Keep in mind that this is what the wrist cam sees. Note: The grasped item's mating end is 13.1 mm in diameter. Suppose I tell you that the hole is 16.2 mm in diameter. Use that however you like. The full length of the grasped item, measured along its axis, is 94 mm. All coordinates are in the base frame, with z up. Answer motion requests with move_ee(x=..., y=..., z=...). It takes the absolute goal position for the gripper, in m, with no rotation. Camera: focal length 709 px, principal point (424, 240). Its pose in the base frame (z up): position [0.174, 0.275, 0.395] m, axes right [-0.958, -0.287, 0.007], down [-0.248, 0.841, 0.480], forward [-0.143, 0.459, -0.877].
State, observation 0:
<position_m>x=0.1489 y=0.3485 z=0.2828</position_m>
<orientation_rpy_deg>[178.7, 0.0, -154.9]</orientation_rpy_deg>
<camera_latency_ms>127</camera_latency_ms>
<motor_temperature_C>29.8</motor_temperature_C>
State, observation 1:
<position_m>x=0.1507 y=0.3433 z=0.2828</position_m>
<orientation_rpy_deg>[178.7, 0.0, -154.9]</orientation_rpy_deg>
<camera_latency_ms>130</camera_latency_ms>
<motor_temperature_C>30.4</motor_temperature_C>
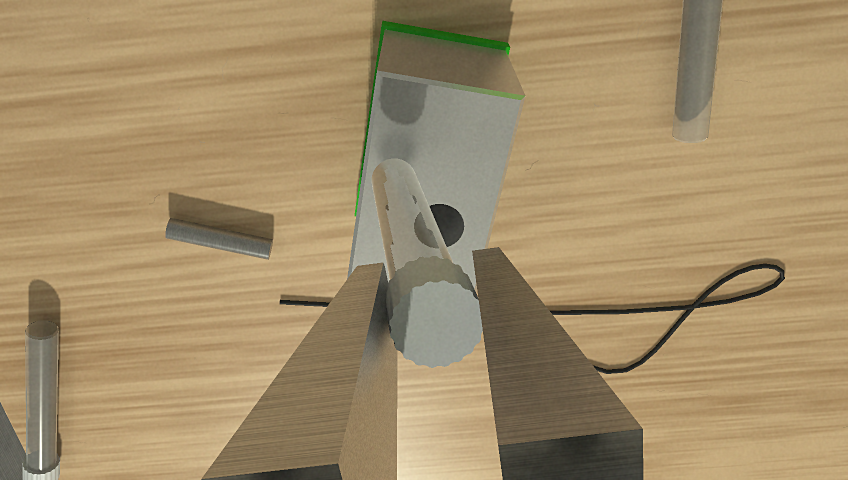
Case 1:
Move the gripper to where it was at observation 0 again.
move_ee(x=0.1489, y=0.3485, z=0.2828)
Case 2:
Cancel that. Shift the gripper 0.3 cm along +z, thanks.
move_ee(x=0.1507, y=0.3433, z=0.2858)
